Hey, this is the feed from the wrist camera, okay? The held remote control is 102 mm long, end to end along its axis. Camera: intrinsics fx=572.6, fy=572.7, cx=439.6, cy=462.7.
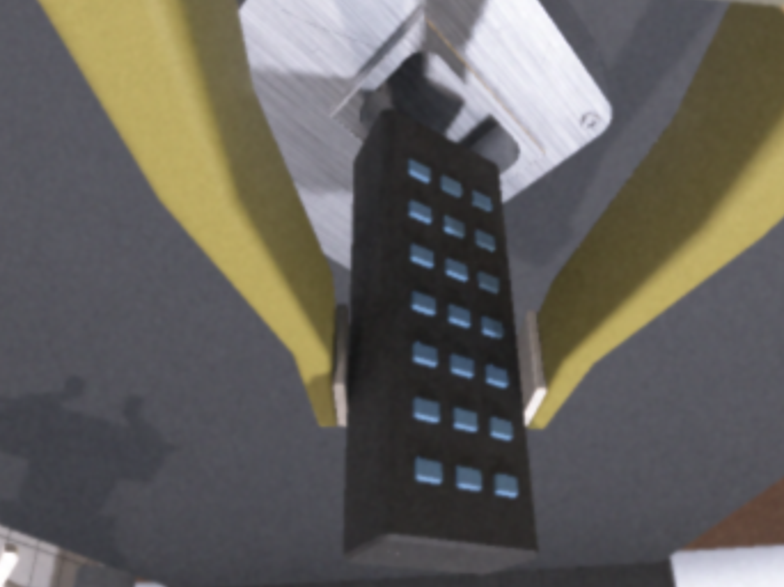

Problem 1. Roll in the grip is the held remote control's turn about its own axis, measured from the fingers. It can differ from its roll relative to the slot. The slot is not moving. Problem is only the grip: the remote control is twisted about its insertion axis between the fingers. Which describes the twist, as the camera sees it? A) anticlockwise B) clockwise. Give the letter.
B
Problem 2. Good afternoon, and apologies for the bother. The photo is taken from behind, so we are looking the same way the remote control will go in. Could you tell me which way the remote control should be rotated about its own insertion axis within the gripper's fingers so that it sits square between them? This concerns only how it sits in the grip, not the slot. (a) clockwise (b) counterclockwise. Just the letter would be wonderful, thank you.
b
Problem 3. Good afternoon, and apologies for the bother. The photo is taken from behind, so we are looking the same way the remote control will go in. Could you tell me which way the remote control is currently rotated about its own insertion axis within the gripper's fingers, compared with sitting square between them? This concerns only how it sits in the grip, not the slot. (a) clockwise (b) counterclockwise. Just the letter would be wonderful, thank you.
a
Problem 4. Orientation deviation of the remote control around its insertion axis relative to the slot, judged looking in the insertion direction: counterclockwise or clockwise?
counterclockwise
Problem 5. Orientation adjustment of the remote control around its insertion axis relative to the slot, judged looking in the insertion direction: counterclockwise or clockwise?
clockwise
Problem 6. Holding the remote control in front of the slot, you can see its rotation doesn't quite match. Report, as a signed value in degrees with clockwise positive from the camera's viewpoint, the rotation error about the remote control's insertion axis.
-16 degrees
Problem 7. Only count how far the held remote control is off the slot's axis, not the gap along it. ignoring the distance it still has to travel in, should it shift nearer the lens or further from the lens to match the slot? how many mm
nearer the lens, 4 mm
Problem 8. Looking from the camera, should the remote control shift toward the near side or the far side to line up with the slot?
Near side
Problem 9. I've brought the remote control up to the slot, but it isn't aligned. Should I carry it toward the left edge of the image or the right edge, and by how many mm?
The right edge, 4 mm
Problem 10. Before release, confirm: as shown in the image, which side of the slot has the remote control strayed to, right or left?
Left
